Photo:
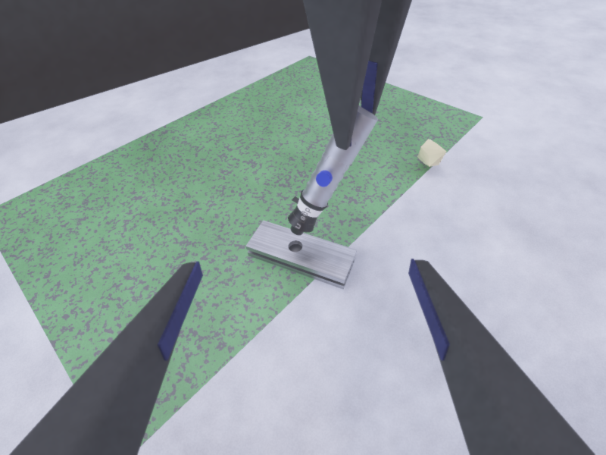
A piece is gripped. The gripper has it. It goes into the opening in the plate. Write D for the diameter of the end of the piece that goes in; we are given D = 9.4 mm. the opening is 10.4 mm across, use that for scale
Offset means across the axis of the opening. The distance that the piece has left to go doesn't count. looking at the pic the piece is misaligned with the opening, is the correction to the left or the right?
to the left
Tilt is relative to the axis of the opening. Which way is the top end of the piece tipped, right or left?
It's tipped right.
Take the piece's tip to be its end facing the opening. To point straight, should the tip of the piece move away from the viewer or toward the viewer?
away
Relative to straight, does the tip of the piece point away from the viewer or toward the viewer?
toward
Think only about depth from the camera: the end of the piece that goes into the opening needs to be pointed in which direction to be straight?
Away from the camera
